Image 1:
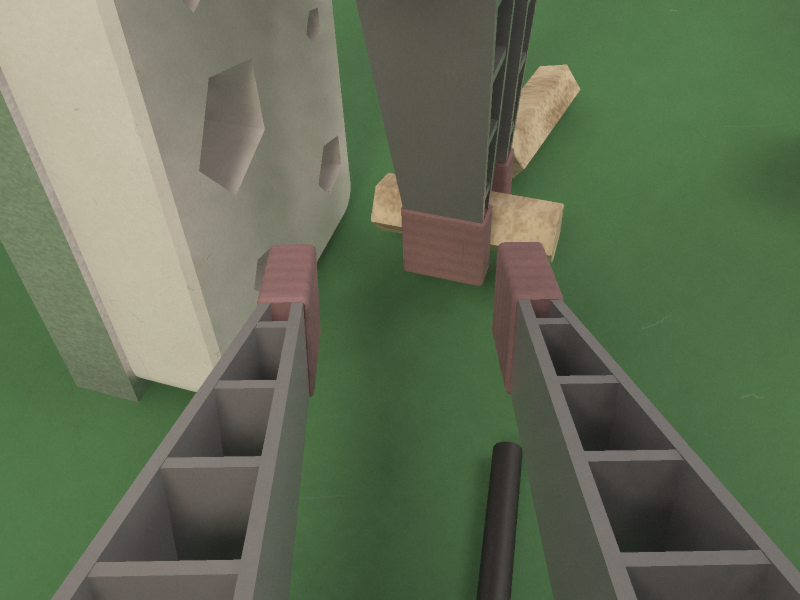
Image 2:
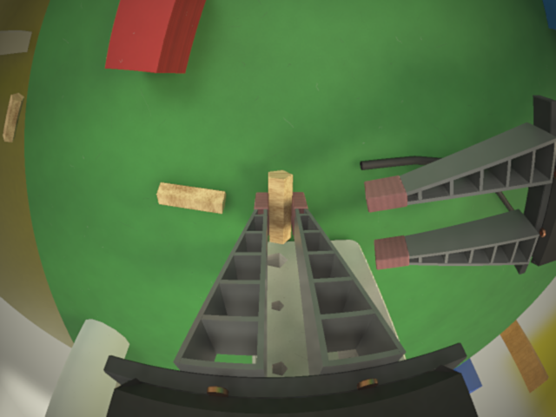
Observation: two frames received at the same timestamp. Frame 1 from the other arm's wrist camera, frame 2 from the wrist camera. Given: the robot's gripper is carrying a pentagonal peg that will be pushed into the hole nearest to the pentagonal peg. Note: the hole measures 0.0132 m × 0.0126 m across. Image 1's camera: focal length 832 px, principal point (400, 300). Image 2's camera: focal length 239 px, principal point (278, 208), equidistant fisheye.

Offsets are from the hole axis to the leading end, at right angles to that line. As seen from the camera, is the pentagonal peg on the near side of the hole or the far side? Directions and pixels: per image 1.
far

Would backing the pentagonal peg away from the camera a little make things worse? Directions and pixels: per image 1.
Yes

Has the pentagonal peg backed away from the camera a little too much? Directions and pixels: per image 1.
Yes

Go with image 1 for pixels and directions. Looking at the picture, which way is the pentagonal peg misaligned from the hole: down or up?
Down

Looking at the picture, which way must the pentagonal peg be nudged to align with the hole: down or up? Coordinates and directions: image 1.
Up

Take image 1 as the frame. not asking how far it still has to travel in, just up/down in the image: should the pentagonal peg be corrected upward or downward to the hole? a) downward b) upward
b
